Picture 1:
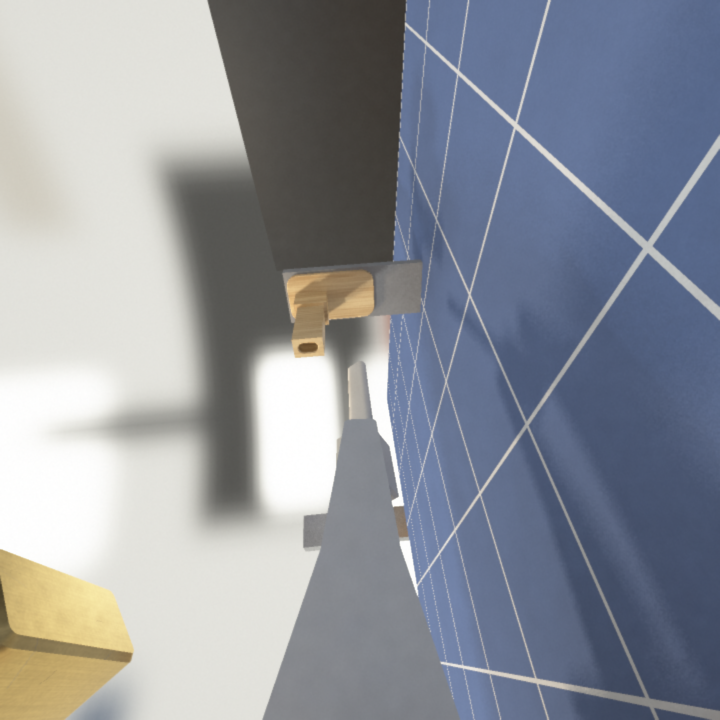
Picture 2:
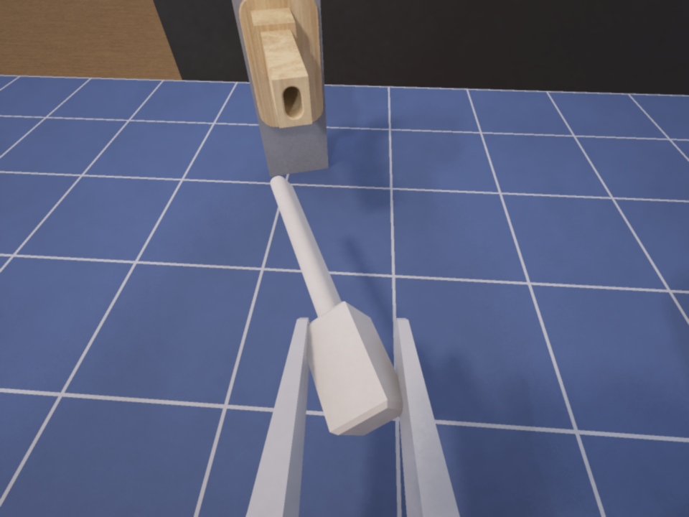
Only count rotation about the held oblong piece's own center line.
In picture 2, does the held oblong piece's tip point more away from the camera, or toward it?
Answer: away
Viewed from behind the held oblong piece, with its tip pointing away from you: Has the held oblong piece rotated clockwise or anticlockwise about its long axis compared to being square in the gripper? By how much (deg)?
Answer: anticlockwise, 30°
